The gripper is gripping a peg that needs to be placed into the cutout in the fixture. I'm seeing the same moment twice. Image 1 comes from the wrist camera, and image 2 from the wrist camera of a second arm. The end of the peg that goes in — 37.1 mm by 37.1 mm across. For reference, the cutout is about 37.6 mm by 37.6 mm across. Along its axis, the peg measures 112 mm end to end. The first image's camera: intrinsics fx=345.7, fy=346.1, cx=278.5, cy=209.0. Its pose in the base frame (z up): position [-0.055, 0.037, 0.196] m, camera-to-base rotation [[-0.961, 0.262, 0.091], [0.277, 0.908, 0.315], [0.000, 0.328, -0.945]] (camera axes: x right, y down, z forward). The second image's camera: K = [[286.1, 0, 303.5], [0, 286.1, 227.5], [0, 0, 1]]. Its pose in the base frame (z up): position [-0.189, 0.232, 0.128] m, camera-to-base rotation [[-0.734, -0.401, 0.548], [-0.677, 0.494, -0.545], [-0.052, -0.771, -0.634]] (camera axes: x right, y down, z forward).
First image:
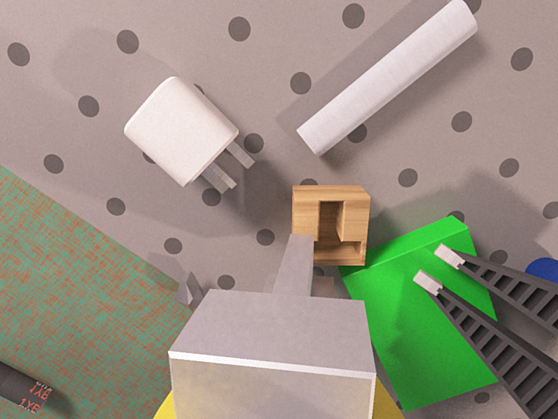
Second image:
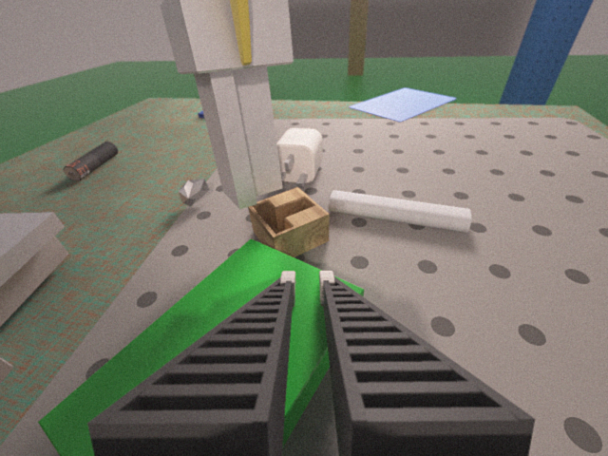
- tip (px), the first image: (301, 264)
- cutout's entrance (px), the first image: (330, 232)
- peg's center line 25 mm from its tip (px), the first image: (297, 285)
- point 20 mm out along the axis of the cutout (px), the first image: (335, 247)
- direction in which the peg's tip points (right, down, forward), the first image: [0.14, -0.28, 0.95]
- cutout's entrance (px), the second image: (287, 209)
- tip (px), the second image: (255, 192)
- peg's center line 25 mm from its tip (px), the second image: (249, 158)
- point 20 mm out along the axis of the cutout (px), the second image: (284, 185)
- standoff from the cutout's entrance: 11.0 mm
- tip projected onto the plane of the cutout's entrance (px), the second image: (258, 205)
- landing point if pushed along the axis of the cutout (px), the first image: (300, 255)
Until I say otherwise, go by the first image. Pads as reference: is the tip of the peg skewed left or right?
right
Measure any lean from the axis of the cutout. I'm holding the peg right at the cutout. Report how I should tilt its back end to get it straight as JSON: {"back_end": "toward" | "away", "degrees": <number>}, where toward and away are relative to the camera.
{"back_end": "away", "degrees": 5}
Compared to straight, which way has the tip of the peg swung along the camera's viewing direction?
Away from the camera
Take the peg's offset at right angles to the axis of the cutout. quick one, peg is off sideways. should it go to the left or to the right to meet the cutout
to the right
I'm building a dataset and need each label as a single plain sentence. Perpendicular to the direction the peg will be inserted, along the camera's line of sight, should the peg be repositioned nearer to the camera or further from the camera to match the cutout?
It should be repositioned nearer to the camera.
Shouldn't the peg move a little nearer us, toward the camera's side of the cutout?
Yes
